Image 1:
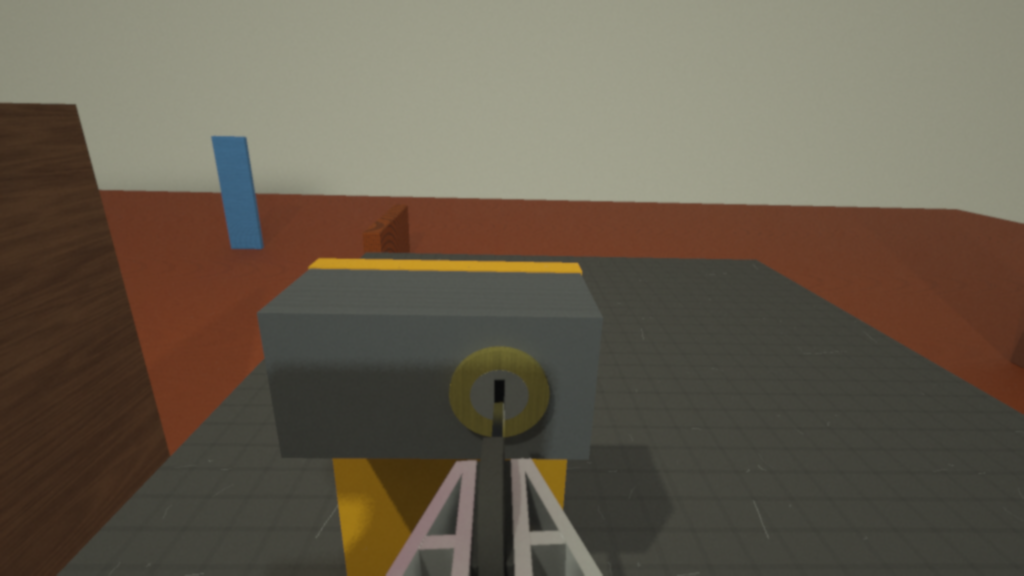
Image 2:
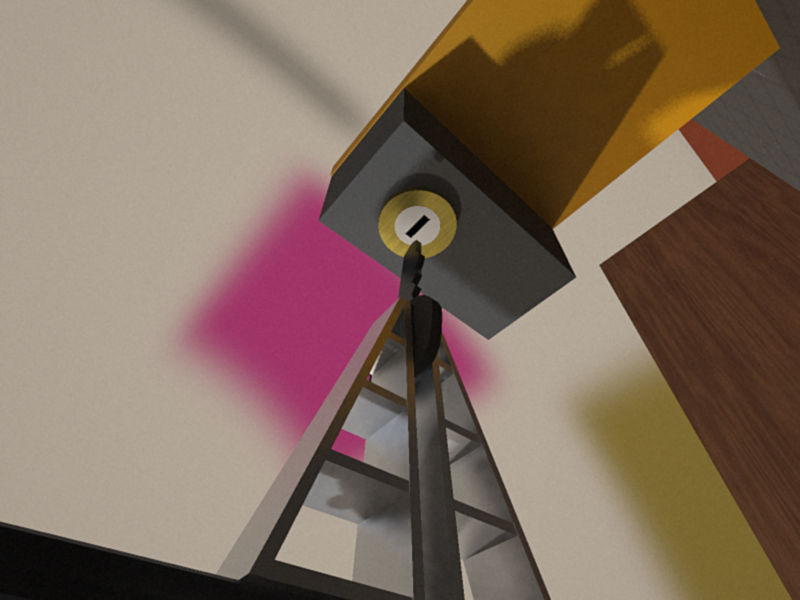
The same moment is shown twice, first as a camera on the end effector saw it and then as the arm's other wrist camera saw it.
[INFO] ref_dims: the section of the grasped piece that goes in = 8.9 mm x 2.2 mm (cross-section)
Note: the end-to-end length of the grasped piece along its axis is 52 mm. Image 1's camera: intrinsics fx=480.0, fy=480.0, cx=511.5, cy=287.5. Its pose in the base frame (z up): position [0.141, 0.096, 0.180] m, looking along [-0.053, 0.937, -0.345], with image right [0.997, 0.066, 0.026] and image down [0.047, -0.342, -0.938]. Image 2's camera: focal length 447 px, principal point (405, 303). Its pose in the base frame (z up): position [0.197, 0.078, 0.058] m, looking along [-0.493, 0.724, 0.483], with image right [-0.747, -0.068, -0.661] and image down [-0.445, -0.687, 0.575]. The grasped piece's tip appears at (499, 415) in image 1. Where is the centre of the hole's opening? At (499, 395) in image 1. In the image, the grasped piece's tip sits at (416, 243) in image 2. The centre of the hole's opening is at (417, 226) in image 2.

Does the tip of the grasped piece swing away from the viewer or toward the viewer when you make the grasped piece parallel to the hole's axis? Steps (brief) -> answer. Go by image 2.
Tip at (416, 243)
20 mm back along its center line: (410, 290)
If it were straight, that would be at (417, 282)
The difference has a component of 7.6 px away from the viewer
At about 2.83 px/mm, that's 7.6 / 2.83 = 2.7 mm
Its back end leans asin(2.7 / 20) = 8° that way, so its tip points toward the viewer
=> away
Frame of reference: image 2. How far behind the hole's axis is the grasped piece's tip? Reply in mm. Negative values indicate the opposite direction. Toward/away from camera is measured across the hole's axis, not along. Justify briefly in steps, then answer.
Image 2: tip at (416, 243), hole at (417, 226)
Image 1: tip at (499, 415), hole at (499, 395)
Let g be the gap along the axis, d the offset away from image 2's camera, and s the offset to the right in image 2
s ≈ -0.6 mm
In image 2 it looks 5.2 mm out along the axis: 0.5 g + 0.86 d = 5.2
In image 1 it looks 4.5 mm out along the axis: 0.54 g - 0.61 d + 0.58 s = 4.5
Solving: g = 9.5 mm, d = 0.5 mm
=> 0.5
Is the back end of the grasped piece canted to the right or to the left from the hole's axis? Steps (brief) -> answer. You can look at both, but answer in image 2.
Tip at (416, 243)
20 mm back along its center line: (410, 290)
If it were straight, that would be at (417, 282)
The difference has a component of 7.1 px to the left
At about 3.58 px/mm, that's 7.1 / 3.58 = 2.0 mm
Its back end leans asin(2.0 / 20) = 6° that way, so its tip points to the right
=> left
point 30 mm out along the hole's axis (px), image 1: (499, 481)
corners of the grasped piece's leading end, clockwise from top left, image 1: (494, 410), (504, 409), (504, 420), (495, 420)
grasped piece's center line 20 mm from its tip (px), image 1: (497, 461)
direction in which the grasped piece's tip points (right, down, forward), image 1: [-0.01, -0.18, 0.98]
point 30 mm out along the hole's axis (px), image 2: (419, 282)
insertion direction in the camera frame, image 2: [0.00, -0.64, 0.77]
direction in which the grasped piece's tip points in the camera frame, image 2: [0.09, -0.74, 0.67]
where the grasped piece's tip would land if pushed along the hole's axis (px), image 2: (415, 228)
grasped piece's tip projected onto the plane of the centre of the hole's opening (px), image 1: (499, 393)
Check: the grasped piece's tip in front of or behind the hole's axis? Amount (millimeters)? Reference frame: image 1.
0.8 mm in front
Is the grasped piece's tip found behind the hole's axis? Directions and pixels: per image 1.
no
